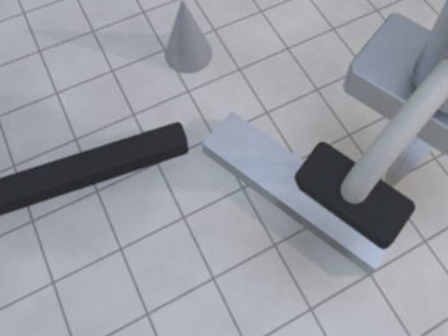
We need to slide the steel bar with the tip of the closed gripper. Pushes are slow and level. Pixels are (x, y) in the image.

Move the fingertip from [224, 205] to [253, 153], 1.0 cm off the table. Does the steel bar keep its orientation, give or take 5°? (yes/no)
no

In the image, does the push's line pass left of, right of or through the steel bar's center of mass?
Left of it

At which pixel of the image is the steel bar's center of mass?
[296, 188]
